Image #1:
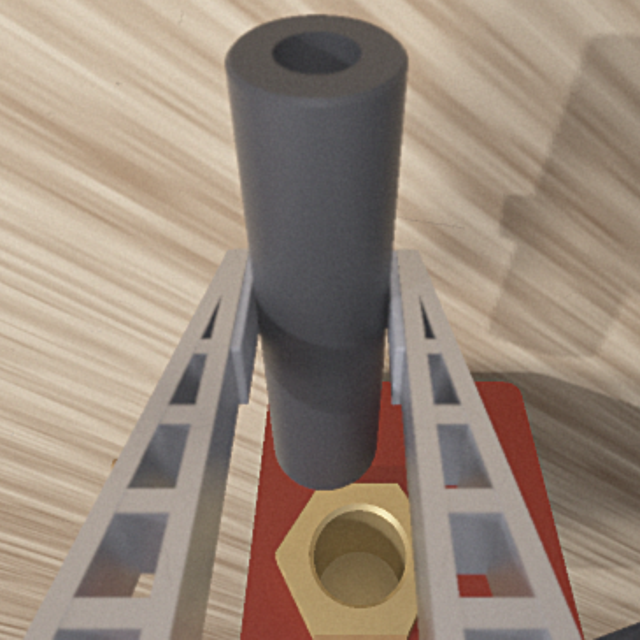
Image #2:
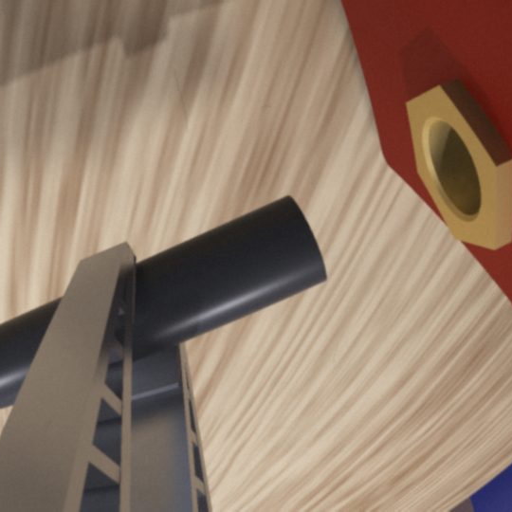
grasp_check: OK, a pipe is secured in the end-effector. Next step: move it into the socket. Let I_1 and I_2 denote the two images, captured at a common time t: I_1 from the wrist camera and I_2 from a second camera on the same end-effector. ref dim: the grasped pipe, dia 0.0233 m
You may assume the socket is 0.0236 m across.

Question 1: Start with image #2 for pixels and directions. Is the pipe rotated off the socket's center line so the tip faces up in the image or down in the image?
up
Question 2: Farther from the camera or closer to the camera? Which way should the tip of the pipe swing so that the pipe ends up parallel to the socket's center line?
closer
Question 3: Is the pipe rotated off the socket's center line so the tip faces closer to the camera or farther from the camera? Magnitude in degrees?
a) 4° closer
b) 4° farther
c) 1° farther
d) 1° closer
b
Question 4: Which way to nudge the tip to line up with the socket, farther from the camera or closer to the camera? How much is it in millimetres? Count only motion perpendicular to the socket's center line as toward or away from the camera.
10.5 mm closer
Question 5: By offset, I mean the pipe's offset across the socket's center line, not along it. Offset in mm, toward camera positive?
-10.5 mm
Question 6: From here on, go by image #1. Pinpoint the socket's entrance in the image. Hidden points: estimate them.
(359, 552)
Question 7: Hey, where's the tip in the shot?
(325, 440)
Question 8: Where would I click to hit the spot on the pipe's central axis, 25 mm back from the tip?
(324, 376)
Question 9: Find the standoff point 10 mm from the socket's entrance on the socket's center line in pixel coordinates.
(360, 533)
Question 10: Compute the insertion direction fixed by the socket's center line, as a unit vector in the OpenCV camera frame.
[0.00, 0.79, 0.61]
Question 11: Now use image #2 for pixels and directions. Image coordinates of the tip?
(306, 238)
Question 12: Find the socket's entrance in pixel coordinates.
(450, 169)
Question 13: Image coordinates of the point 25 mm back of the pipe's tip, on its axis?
(215, 278)
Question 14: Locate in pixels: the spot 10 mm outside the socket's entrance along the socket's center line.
(415, 184)
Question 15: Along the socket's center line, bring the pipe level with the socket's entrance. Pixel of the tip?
(437, 183)
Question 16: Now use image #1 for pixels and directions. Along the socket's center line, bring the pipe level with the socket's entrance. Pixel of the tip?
(329, 524)
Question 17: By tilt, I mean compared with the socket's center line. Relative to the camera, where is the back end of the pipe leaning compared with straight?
Toward the camera
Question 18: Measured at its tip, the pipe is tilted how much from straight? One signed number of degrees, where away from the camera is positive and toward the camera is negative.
+5°
